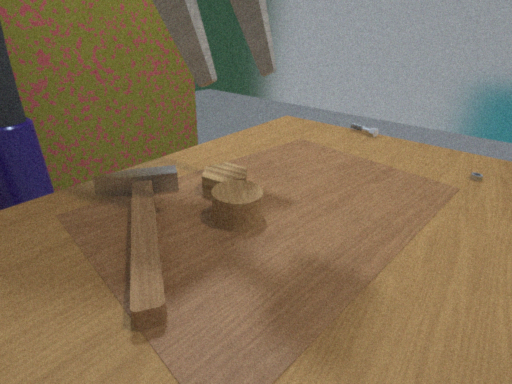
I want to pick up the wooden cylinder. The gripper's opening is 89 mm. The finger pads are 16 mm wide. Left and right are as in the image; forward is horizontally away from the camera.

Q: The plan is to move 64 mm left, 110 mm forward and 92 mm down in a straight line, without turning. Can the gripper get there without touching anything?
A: Yes
